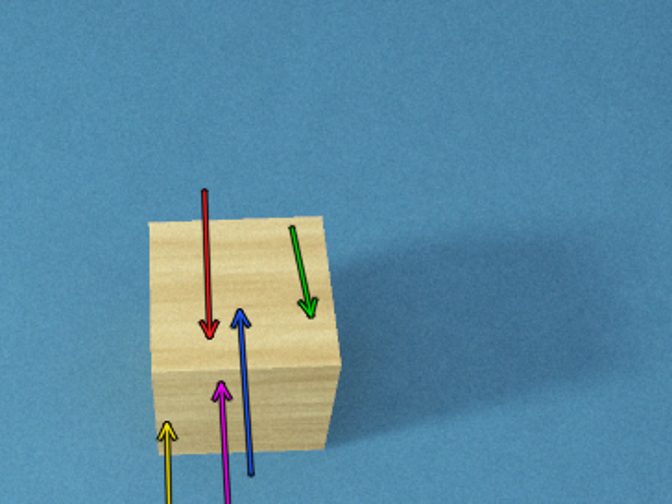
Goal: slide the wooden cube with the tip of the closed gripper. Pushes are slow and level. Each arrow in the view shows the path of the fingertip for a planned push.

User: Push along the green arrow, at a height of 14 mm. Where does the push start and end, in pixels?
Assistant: From [292, 227] to [310, 315]

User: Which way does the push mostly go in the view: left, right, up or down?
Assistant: down

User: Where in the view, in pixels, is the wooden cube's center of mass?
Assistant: [238, 338]

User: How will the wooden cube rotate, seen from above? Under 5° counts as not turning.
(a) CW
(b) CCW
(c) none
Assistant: a
